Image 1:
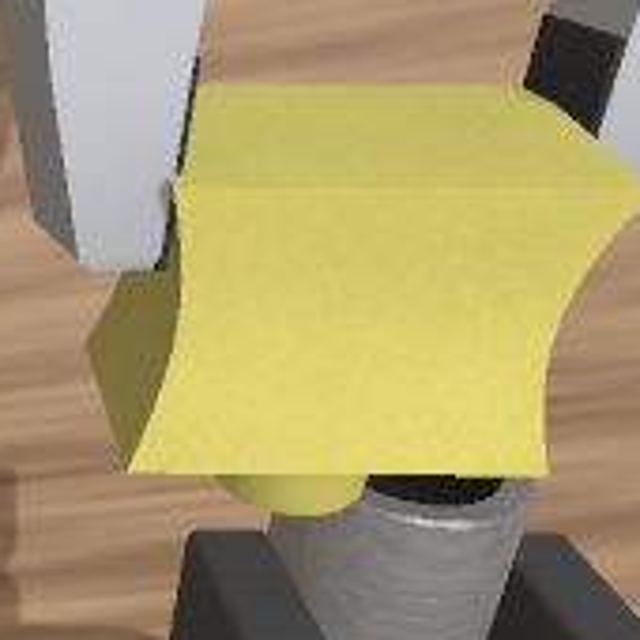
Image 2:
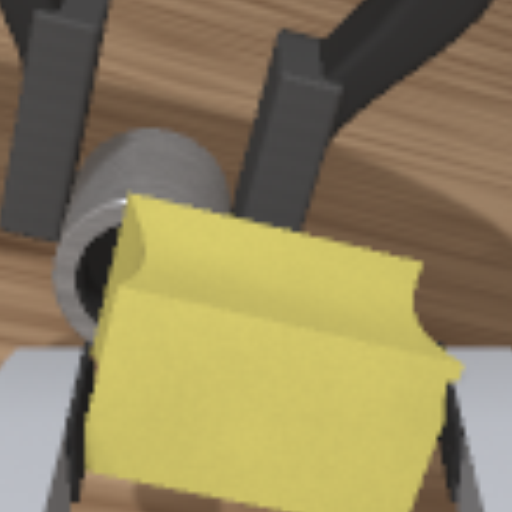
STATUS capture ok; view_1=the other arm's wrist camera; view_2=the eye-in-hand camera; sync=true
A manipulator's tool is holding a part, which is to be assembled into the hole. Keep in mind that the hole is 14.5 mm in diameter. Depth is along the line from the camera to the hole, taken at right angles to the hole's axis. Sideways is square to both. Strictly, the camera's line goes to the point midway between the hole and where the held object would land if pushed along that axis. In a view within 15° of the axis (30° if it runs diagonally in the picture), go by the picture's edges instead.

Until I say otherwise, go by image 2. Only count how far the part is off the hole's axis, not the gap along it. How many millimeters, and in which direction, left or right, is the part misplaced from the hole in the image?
13.3 mm, right
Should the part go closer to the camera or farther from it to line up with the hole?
Farther
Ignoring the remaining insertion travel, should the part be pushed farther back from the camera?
Yes.
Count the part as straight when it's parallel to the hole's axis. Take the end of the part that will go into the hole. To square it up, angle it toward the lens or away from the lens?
Toward the lens
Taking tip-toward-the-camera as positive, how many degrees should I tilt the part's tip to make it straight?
3 degrees
